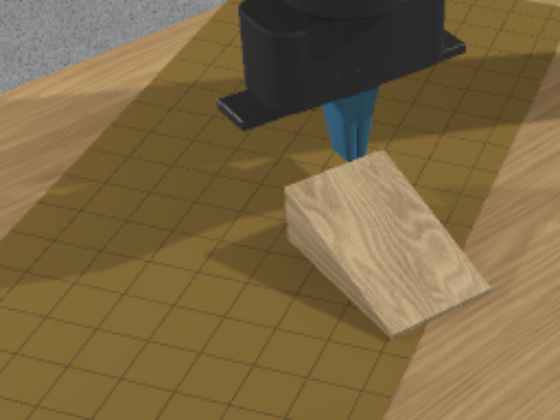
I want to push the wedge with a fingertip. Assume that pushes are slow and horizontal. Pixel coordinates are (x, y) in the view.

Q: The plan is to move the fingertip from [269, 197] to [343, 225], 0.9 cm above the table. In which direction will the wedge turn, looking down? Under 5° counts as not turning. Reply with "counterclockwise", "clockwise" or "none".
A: none
